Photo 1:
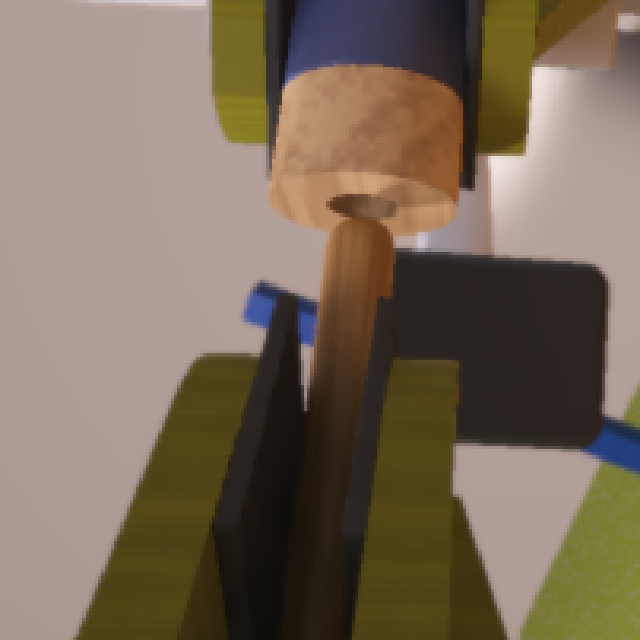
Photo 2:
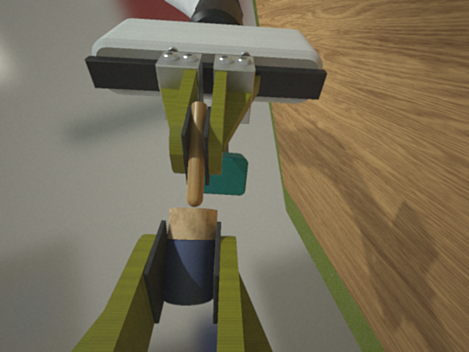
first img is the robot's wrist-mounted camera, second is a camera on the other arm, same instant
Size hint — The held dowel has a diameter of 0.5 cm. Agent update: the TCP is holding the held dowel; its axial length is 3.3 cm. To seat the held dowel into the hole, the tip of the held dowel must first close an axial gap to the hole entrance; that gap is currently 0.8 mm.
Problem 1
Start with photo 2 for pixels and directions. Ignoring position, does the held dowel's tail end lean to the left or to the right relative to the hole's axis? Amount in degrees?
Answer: 1° left
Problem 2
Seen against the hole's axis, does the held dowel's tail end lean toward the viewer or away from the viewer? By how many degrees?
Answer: 0°
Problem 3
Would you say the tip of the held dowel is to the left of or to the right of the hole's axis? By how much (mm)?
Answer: 0.1 mm right
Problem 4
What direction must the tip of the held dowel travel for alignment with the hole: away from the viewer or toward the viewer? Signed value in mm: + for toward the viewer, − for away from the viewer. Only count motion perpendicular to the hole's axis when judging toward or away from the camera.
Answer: 0.0
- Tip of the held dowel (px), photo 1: [363, 217]
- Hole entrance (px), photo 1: [364, 207]
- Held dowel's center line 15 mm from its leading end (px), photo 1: [340, 430]
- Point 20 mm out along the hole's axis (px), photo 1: [335, 497]
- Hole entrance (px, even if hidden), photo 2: [194, 209]
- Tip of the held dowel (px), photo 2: [194, 206]
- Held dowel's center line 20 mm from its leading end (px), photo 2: [197, 143]
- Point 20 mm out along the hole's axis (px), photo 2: [197, 145]
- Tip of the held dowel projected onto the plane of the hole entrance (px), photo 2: [194, 209]
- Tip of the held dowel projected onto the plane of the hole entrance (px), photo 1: [364, 207]
